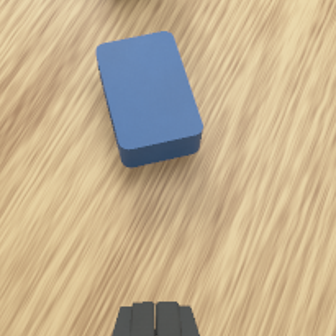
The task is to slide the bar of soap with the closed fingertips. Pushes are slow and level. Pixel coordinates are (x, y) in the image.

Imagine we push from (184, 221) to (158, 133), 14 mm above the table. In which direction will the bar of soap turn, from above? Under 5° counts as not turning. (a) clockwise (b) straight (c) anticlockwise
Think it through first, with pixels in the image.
In the image, it goes mostly up.
The center of mass is at (147, 98).
The push's line passes through the center of mass.
Pushing up, through the center of mass, slides it with almost no turn.
Answer: b
